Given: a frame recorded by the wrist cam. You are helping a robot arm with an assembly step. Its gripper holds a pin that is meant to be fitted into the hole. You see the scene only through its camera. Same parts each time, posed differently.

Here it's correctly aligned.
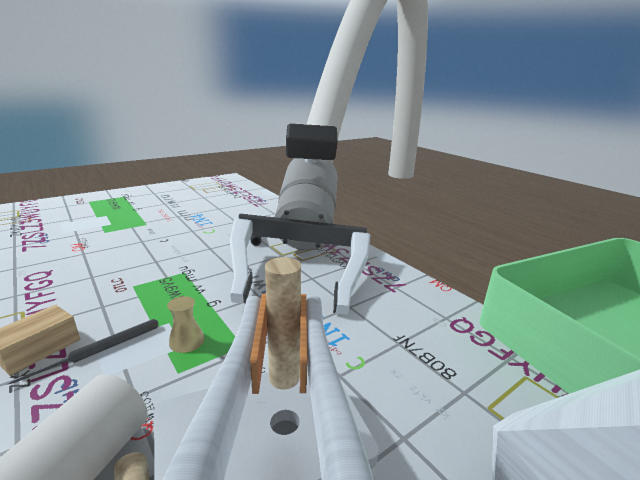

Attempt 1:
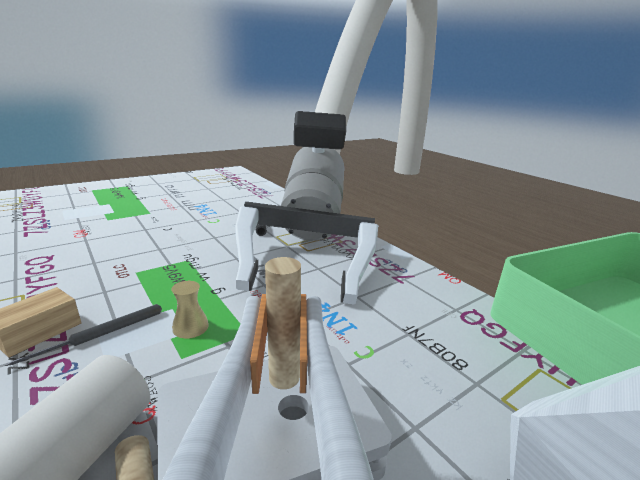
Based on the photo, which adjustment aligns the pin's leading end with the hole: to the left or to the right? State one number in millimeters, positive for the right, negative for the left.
4.3

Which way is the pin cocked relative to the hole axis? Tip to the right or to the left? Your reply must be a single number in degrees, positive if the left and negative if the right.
-1

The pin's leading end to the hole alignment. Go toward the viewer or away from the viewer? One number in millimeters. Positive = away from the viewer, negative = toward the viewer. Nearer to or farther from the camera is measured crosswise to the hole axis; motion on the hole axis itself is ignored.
-2.3

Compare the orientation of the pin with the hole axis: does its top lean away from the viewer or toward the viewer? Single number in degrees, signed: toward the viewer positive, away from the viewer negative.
0

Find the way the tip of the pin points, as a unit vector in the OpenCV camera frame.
[-0.04, 0.90, 0.43]

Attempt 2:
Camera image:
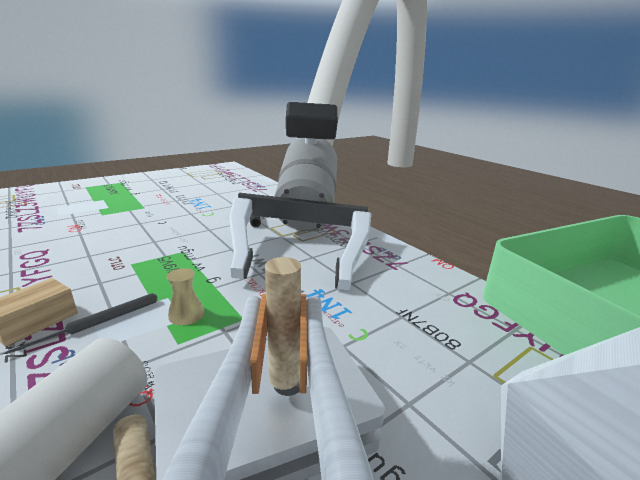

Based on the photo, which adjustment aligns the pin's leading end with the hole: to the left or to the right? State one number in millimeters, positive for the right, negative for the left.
1.9

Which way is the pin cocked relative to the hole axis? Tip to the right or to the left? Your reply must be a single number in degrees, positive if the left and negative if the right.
0

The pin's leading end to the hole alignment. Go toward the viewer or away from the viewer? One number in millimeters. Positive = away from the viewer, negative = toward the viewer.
4.8

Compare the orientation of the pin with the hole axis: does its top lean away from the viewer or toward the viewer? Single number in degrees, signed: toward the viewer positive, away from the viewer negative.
0

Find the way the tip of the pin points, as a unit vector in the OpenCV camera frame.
[-0.04, 0.90, 0.43]

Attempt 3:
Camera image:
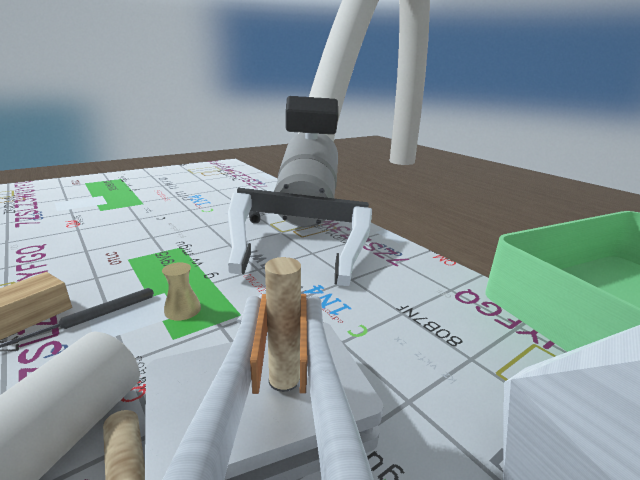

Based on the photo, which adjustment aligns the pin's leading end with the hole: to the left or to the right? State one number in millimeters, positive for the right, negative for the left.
-0.2

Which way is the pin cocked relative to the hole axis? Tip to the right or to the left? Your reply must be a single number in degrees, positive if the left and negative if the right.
0

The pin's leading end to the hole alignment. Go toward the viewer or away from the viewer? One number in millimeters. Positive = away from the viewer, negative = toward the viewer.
1.9

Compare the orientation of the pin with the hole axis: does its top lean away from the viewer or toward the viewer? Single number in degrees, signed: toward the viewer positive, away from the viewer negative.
0

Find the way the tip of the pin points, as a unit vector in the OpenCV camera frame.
[-0.04, 0.90, 0.43]

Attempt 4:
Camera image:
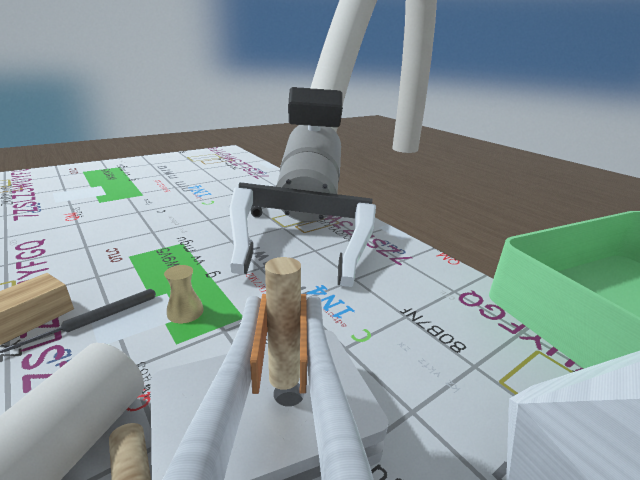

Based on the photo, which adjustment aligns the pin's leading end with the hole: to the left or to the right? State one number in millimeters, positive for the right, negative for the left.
2.1

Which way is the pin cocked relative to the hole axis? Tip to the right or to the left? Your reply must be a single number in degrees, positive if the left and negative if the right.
0

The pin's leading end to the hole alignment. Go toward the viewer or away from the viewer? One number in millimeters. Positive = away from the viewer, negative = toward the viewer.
-1.6

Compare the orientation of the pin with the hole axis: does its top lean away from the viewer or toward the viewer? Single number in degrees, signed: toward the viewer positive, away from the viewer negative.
-3

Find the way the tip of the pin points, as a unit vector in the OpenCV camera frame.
[-0.04, 0.90, 0.43]
